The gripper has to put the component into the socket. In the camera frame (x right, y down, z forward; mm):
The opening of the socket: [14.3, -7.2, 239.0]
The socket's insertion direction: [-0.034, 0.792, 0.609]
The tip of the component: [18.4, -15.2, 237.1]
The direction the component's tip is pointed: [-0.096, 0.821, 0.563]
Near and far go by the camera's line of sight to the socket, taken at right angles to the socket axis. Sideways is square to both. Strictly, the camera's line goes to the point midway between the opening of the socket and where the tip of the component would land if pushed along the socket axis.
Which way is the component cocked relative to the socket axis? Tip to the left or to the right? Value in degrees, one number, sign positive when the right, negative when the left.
-3.2
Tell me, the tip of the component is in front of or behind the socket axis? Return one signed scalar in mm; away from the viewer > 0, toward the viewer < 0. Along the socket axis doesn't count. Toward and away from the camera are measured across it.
3.7
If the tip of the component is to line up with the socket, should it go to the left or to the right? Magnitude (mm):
3.5 mm left
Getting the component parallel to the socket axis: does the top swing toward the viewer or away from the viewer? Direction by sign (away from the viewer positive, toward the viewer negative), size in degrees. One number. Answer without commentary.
-3.5
